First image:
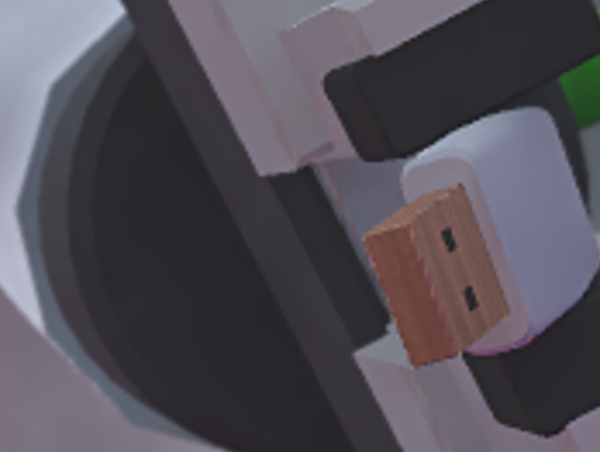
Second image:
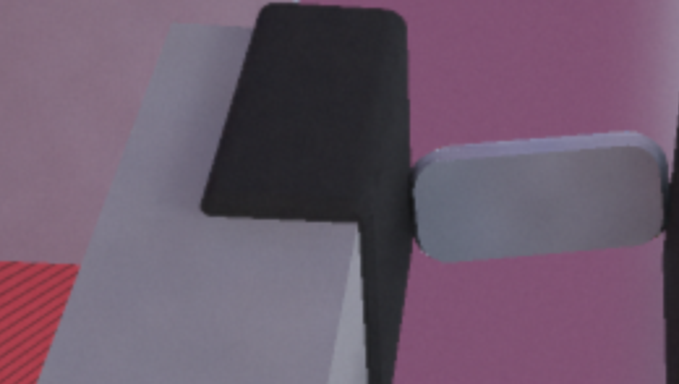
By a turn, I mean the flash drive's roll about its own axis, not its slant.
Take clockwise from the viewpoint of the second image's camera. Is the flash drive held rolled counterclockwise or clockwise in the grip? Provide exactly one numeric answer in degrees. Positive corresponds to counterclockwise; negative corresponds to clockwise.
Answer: +8
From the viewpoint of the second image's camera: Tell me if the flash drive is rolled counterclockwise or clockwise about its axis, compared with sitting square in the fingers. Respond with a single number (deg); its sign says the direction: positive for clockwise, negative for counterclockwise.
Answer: -8
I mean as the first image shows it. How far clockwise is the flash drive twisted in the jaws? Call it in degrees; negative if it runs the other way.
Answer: +8
